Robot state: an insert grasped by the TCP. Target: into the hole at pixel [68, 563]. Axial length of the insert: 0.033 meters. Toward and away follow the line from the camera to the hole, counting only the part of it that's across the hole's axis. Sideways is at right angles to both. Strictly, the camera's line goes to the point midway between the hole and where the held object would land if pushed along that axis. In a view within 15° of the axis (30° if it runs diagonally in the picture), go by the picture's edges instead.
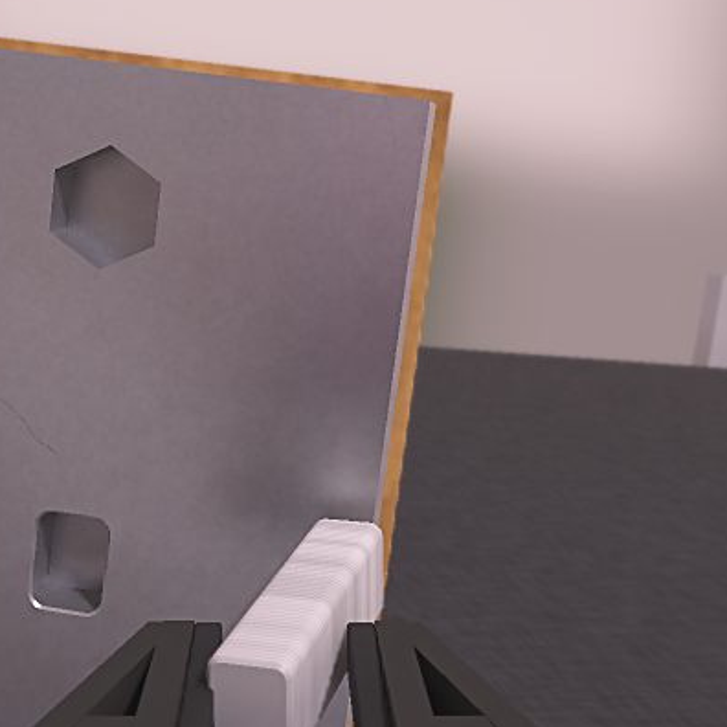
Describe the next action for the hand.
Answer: Swing the insert's tail end 6.2 degrees right and 8.1 degrees towards the camera, pivoting on its tip. Roll it 7.0 degrees clockwise, as seen from its tail end. Move the insert 25 mm left and 17 mm away from the camera. Then slide it straight in.

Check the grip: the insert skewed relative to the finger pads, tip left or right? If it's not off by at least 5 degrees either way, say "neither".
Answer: right

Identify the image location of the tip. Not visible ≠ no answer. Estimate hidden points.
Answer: [348, 566]

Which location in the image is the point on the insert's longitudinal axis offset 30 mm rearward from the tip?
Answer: [258, 703]

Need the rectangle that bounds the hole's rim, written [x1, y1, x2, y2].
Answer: [29, 510, 109, 616]

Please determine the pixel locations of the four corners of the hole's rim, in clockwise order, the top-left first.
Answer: [38, 510], [109, 521], [99, 616], [29, 604]

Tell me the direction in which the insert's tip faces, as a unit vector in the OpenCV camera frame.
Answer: [0.28, -0.21, 0.94]

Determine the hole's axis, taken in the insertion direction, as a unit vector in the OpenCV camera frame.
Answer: [0.12, -0.14, 0.98]

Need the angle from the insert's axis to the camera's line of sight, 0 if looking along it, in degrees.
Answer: 25.8 degrees

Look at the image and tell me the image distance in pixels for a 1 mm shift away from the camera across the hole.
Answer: 8.9

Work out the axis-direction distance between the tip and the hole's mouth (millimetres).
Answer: 4 mm

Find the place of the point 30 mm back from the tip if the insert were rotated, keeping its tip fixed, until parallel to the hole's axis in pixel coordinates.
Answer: [318, 684]

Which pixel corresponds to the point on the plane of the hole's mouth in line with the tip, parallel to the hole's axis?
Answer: [351, 554]
